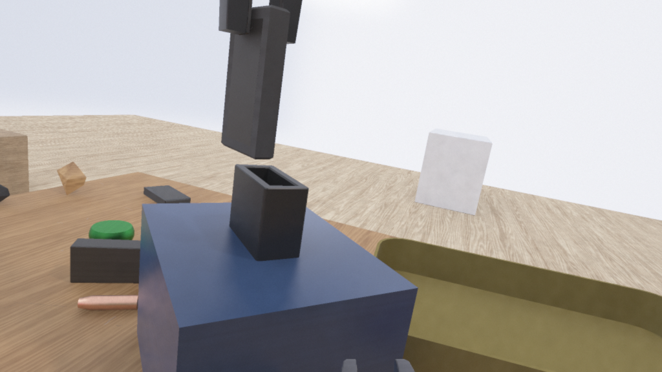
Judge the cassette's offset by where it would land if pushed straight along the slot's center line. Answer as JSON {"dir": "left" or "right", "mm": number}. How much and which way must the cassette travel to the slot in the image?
{"dir": "right", "mm": 12.1}
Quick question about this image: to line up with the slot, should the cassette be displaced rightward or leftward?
It should be displaced rightward.
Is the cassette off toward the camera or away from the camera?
toward the camera
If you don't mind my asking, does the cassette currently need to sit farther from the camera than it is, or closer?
farther
